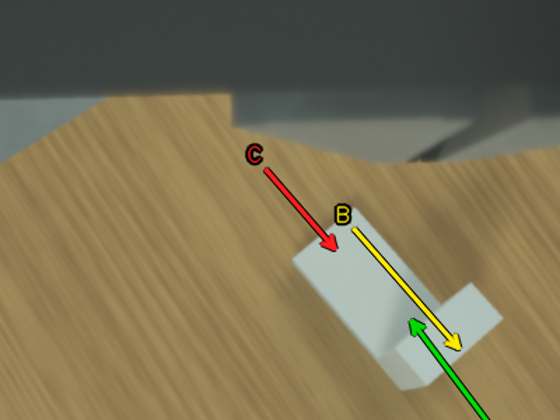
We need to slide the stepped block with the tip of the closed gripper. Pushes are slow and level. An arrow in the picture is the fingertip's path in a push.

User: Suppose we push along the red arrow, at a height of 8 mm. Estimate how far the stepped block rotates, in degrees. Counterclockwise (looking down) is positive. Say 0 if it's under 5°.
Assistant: 0
